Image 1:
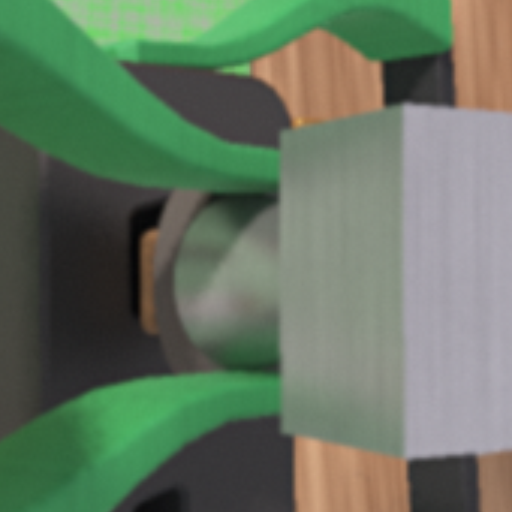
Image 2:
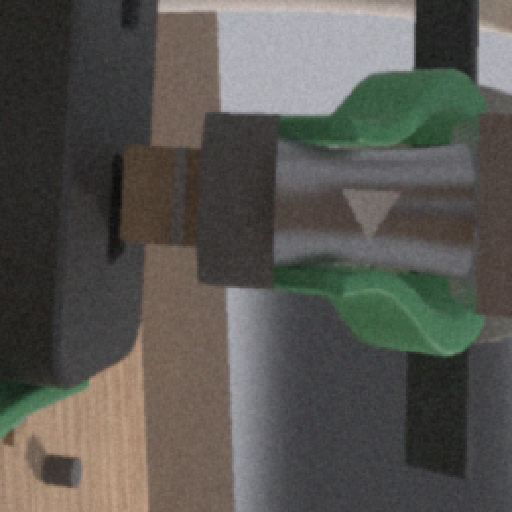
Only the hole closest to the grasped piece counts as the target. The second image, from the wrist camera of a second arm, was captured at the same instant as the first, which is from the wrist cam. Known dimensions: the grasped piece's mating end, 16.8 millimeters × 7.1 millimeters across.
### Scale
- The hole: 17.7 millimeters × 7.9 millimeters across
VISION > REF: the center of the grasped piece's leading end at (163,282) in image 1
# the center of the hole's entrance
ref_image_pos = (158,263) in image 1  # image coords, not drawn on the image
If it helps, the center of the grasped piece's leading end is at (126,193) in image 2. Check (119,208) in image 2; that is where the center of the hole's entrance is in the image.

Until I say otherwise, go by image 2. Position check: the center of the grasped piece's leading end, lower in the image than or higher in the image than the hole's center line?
Higher
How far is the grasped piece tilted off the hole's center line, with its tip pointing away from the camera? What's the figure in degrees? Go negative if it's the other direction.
-6
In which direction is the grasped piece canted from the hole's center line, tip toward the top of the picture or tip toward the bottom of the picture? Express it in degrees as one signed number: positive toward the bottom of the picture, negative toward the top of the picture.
0
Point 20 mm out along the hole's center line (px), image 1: (236,260)
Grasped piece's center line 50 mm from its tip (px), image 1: (356,281)
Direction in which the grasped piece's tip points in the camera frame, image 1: [-0.49, 0.01, 0.87]
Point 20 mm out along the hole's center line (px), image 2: (232,215)
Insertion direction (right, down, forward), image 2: [-0.93, -0.03, 0.36]
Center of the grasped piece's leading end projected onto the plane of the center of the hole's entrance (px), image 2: (120,192)
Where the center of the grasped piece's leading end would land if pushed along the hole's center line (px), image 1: (159,282)
